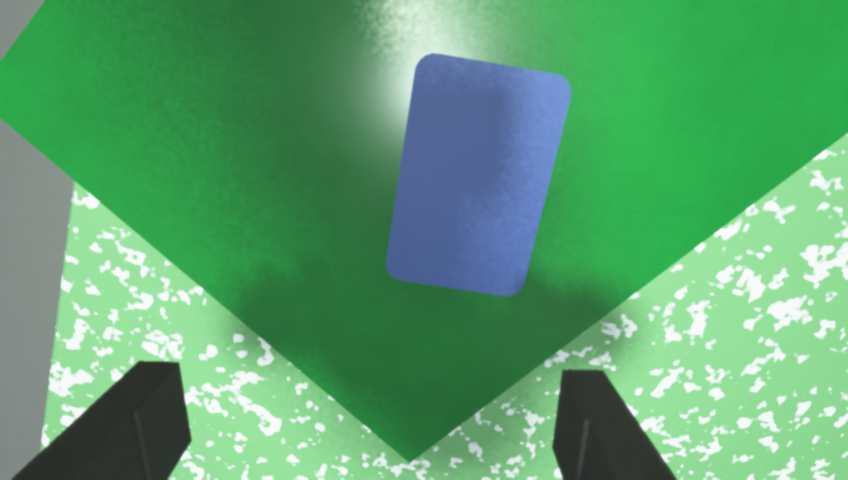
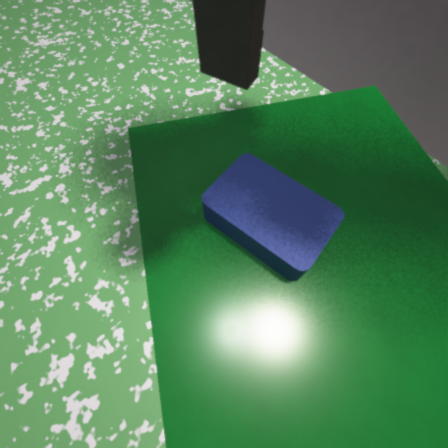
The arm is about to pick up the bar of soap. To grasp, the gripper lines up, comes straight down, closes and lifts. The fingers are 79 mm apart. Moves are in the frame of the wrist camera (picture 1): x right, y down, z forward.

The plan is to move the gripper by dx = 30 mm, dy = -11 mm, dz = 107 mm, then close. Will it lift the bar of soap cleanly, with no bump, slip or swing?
No
